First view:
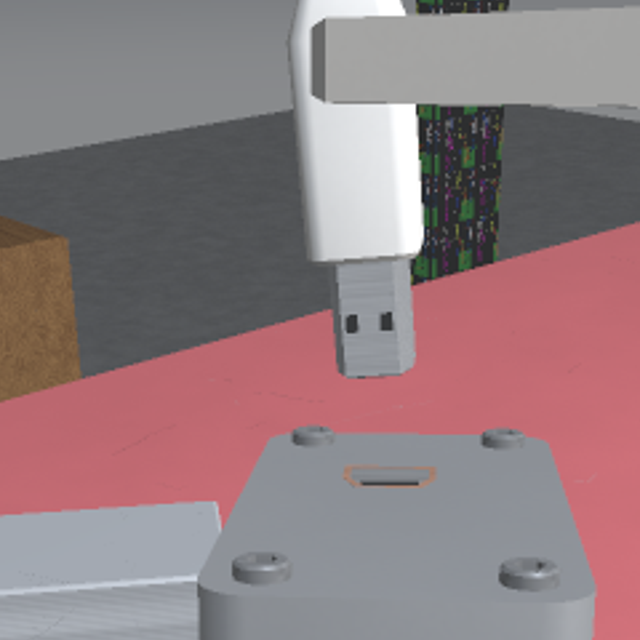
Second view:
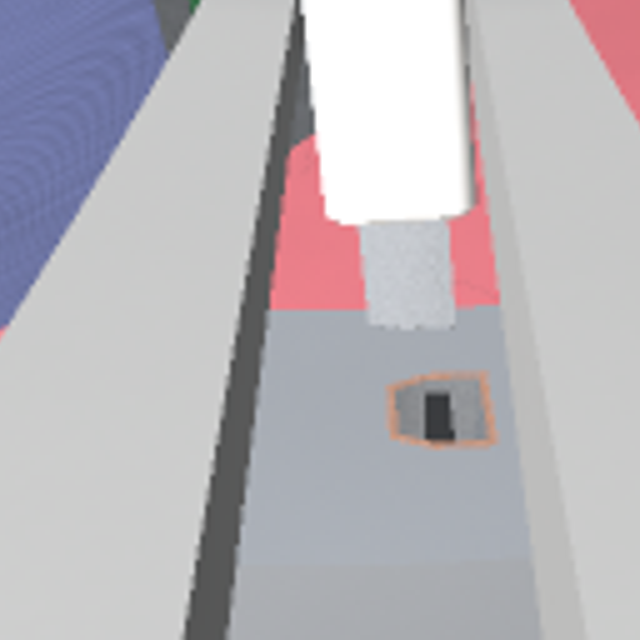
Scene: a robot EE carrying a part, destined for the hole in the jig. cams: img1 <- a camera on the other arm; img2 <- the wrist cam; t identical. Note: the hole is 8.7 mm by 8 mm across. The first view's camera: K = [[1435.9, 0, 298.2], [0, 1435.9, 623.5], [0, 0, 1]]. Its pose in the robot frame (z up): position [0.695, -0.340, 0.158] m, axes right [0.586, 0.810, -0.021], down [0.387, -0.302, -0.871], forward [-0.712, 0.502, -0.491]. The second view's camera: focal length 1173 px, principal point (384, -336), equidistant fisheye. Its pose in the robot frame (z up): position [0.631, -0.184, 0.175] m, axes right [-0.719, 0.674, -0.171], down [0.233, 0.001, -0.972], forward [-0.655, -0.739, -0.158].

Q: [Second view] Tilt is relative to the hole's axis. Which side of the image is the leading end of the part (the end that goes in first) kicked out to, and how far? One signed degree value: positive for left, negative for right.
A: -5°

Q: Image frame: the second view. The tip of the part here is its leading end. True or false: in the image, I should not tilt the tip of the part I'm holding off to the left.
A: False

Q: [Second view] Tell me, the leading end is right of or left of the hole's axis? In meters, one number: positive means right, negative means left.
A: -0.0028

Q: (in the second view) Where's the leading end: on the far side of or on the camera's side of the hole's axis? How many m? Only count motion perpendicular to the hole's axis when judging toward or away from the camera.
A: far side, 0.0013 m

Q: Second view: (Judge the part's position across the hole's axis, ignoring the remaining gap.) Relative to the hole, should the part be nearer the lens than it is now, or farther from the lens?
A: Nearer

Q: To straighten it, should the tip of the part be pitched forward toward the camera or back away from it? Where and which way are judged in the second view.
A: The tip should be pitched back away from the camera.

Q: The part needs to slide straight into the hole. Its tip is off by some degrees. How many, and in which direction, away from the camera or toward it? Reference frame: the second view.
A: 5 degrees, toward the camera.

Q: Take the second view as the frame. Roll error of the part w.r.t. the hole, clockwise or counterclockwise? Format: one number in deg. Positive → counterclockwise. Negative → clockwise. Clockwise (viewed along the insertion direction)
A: -2

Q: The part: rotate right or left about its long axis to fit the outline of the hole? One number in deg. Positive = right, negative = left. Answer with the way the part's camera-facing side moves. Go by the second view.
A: 2
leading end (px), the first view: (375, 369)
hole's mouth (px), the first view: (389, 476)
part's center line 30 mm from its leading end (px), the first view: (352, 64)
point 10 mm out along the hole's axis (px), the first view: (391, 385)
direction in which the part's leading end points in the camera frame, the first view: [0.10, 0.91, 0.40]
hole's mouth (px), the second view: (440, 410)
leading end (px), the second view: (411, 304)
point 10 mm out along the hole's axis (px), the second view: (442, 332)
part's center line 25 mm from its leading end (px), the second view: (389, 50)
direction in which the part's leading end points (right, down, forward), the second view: [0.08, 0.99, 0.07]
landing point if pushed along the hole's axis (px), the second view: (409, 400)
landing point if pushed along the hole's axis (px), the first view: (374, 482)
